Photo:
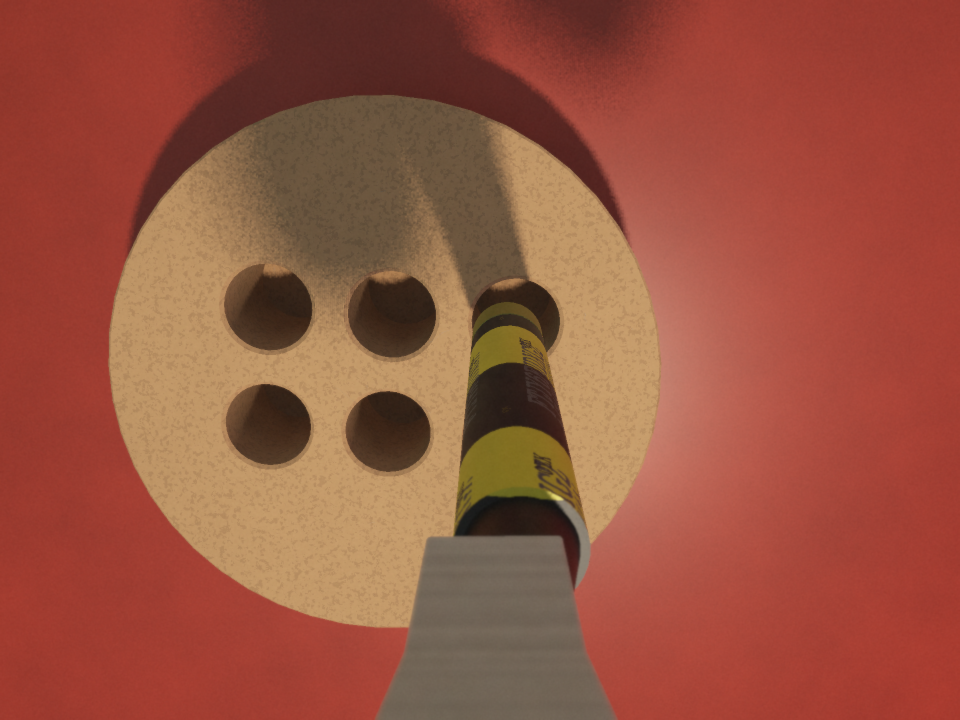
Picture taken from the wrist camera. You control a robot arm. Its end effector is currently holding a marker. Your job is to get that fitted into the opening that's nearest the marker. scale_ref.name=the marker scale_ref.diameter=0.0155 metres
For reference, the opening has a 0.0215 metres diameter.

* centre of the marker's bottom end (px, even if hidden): (507, 335)
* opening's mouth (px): (515, 323)
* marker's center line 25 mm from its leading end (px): (508, 364)
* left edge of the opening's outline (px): (471, 322)
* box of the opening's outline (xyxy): [471, 279, 560, 365]
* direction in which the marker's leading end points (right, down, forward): [0.01, -0.26, 0.97]
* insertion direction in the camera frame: [0.01, -0.26, 0.97]
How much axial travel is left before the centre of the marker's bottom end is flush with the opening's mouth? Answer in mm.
Can't tell exactly when looking along the axis: roughly 10 to 33 mm. A side view would help.
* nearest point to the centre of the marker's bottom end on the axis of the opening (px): (517, 339)
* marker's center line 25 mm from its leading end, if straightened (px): (509, 364)
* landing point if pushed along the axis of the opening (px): (505, 318)
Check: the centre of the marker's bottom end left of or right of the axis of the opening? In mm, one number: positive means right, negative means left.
-2
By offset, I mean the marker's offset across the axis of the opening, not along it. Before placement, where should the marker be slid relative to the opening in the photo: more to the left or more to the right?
It should be slid more to the right.
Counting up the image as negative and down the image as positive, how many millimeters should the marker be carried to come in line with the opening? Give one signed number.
+1 mm
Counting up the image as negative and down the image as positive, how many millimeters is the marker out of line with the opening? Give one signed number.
-1 mm
